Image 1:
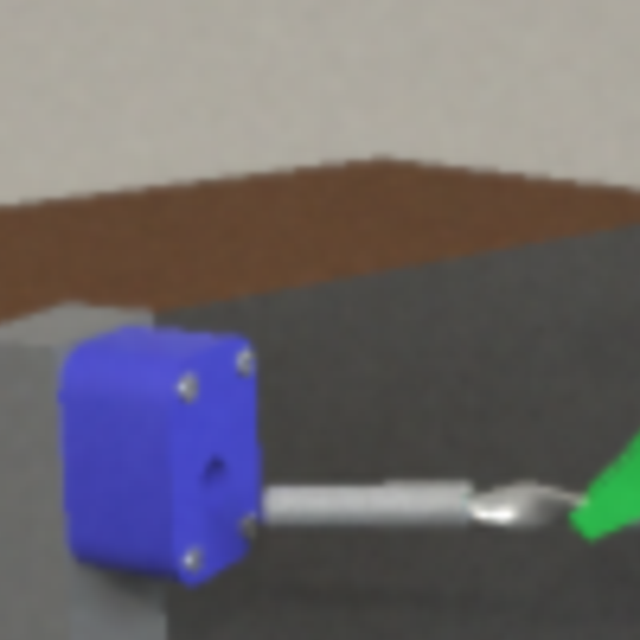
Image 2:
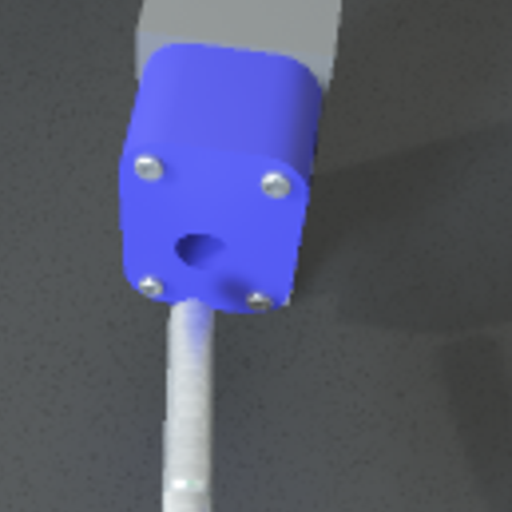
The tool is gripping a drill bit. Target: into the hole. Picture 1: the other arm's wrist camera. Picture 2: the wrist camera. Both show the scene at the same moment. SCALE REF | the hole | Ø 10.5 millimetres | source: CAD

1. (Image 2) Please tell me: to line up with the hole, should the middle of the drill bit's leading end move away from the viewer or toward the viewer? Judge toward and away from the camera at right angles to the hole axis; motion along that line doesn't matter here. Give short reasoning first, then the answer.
Image 2: leading end at (192, 311), hole at (202, 252)
Image 1: leading end at (268, 508), hole at (214, 485)
Let g be the gap along the axis, d the offset away from image 2's camera, and s the offset to the right in image 2
s ≈ 0.1 mm
In image 2 it looks 10.9 mm out along the axis: 0.78 g + 0.62 d = 10.9
In image 1 it looks 2.8 mm across the axis (down is positive): 0.97 d - 0.25 s = 2.8
Solving: g = 11.7 mm, d = 2.9 mm
Final answer: toward

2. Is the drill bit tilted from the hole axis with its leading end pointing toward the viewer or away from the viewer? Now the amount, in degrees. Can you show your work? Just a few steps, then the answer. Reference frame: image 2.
Leading end at (192, 311)
30 mm back along its center line: (189, 449)
If it were straight, that would be at (164, 456)
The difference has a component of 9.4 px toward the viewer
At about 2.71 px/mm, that's 9.4 / 2.71 = 3.5 mm
Its rear end leans asin(3.5 / 30) = 7° that way, so its leading end points away from the viewer
Final answer: away, 7 deg

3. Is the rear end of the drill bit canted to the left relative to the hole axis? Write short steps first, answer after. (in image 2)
Leading end at (192, 311)
30 mm back along its center line: (189, 449)
If it were straight, that would be at (164, 456)
The difference has a component of 22.5 px to the right
At about 5.99 px/mm, that's 22.5 / 5.99 = 3.8 mm
Its rear end leans asin(3.8 / 30) = 7° that way, so its leading end points to the left
Final answer: no
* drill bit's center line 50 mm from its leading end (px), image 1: (530, 506)
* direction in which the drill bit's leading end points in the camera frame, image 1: [-0.94, -0.01, 0.34]
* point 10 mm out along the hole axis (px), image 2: (194, 295)
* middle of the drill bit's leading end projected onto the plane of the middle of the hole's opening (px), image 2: (201, 261)
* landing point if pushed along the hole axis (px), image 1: (214, 500)
